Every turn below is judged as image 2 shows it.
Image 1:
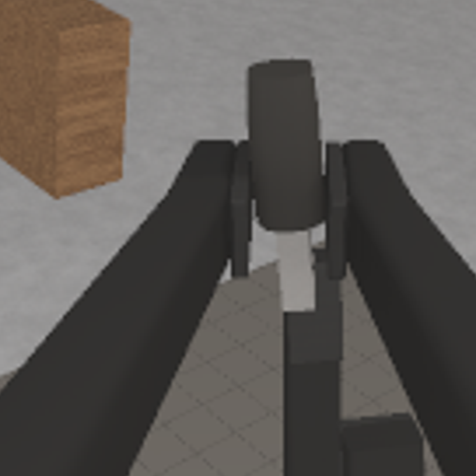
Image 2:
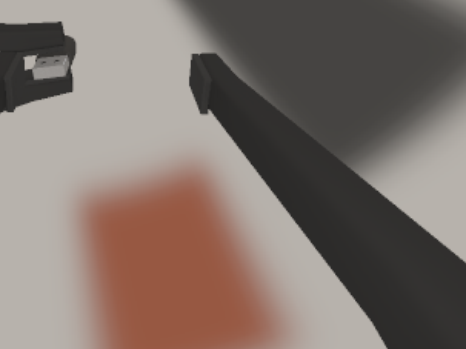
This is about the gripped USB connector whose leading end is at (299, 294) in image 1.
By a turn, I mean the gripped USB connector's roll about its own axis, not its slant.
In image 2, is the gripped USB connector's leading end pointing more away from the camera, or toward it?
Toward
